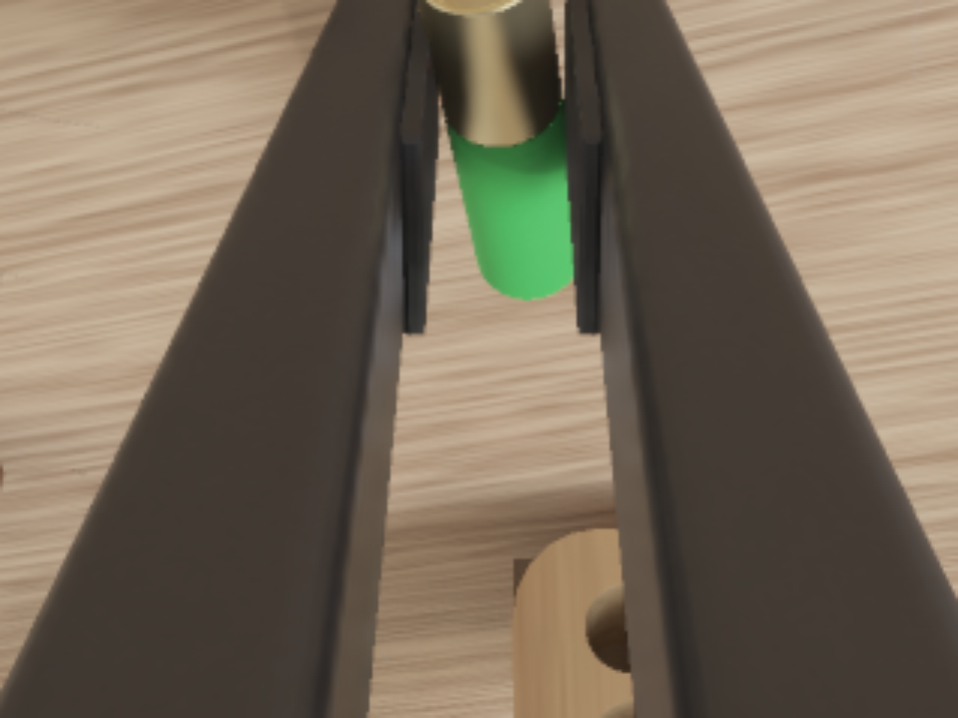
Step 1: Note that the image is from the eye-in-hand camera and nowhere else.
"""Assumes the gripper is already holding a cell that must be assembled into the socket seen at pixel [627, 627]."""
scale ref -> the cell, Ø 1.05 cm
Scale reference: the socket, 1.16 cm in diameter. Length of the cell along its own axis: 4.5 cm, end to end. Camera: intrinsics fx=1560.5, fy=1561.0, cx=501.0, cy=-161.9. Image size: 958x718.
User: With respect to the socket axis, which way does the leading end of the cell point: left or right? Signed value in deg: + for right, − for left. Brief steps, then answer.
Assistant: Leading end at (530,252)
30 mm back along its center line: (496,67)
If it were straight, that would be at (526,53)
The difference has a component of 28.7 px left
At about 11.85 px/mm, that's 28.7 / 11.85 = 2.4 mm
Its rear end leans asin(2.4 / 30) = 5° that way, so its leading end points right
Final answer: +5
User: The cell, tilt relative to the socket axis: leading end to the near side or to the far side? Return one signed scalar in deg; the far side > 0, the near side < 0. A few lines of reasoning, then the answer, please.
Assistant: If it were straight, the cell would be seen about 33° from end-on
It's seen about 31° from end-on
Its rear end leans 33 - 31 = 2° to the near side, so its leading end points to the far side
Final answer: +2
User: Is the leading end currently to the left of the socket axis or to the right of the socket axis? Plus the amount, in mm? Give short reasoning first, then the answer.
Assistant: Leading end at (530,252), socket at (627,627)
Gap along the axis ≈ 89.2 mm
Pushed straight in, it lands at (536,619)
Its miss has a component of 91.6 px left
Scale that way ≈ 7.39 px/mm
Offset = 91.6 / 7.39 = 12.4 mm
Final answer: left, 12.4 mm
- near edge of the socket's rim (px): (627,673)
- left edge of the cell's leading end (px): (478,252)
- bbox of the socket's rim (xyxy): [585, 583, 671, 672]
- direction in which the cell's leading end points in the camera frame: [0.11, 0.70, 0.70]
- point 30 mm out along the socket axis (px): (635,529)
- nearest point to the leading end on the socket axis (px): (657,260)
